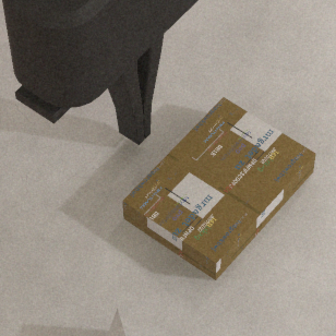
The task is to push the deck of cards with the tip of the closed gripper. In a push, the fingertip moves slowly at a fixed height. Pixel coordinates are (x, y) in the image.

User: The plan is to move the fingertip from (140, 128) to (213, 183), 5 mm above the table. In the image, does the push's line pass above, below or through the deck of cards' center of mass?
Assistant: Through it

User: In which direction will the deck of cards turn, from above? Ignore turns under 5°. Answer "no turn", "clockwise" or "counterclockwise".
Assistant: no turn
